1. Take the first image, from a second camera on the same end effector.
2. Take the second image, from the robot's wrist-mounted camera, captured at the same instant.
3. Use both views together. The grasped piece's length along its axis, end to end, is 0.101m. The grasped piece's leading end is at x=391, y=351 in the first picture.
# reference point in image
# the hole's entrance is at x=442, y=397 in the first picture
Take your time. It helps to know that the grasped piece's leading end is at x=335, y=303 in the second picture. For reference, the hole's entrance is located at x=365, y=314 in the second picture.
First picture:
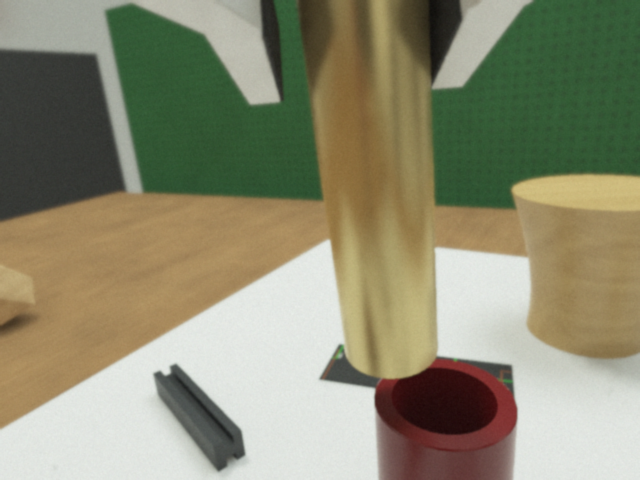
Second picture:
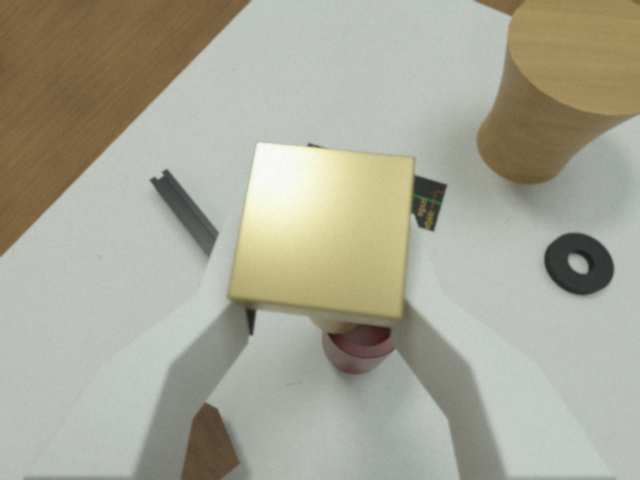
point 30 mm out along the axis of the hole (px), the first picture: x=443, y=296
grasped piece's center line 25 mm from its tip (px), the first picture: x=384, y=268
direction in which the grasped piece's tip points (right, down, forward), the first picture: [0.14, 0.90, 0.42]
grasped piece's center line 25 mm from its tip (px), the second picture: x=334, y=293
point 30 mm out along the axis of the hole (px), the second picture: x=373, y=295
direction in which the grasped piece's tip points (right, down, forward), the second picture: [0.06, 0.28, 0.96]
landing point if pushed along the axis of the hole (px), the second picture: x=334, y=311
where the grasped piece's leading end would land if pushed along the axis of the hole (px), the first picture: x=392, y=398

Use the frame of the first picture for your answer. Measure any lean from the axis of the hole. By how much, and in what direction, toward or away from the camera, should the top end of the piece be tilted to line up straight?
7° away from the camera

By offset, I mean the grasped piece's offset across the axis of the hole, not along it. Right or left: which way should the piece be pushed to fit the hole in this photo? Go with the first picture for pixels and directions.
It should be pushed to the right.

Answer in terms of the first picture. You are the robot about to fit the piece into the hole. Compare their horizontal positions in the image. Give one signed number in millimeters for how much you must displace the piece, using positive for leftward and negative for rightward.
-13 mm

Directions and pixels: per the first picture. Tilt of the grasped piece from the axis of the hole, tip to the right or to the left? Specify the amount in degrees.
2° right
